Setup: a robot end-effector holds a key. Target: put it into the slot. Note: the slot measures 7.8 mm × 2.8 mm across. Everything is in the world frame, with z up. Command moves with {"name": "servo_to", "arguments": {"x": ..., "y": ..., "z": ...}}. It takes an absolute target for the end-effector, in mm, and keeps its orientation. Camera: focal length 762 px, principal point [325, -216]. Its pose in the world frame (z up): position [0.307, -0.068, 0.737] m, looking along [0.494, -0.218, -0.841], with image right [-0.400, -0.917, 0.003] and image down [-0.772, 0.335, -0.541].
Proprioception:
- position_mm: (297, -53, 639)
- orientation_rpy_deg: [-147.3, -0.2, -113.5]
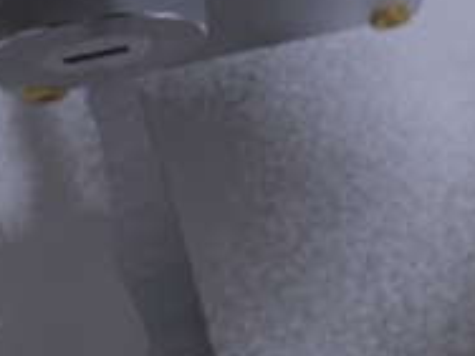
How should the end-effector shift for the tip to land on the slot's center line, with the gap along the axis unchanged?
{"name": "servo_to", "arguments": {"x": 297, "y": -52, "z": 637}}
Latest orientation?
[-147.3, -0.2, -113.5]
